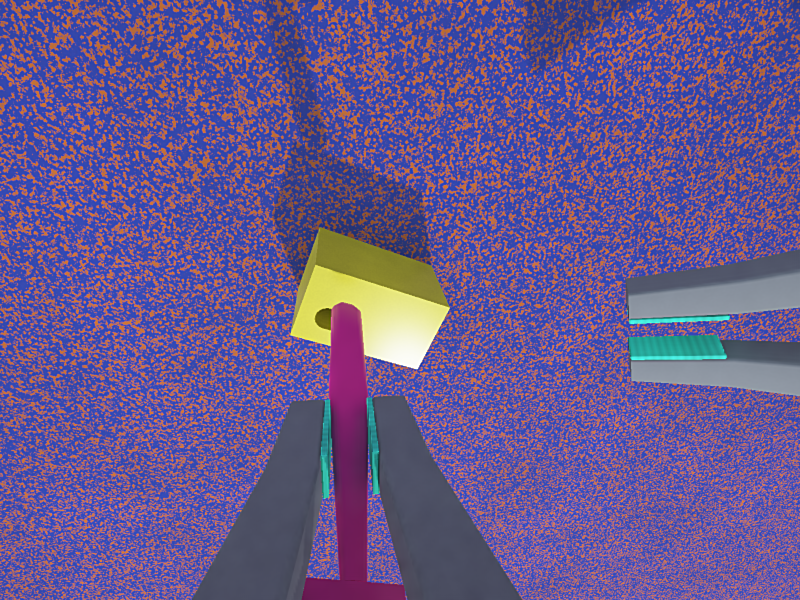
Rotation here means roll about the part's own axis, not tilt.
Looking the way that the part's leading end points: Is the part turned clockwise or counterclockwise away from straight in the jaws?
clockwise

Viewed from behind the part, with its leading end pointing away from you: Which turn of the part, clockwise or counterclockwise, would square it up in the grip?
counterclockwise

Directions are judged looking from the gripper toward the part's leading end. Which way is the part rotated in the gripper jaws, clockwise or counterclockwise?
clockwise

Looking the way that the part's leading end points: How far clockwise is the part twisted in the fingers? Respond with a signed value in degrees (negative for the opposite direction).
+18.2
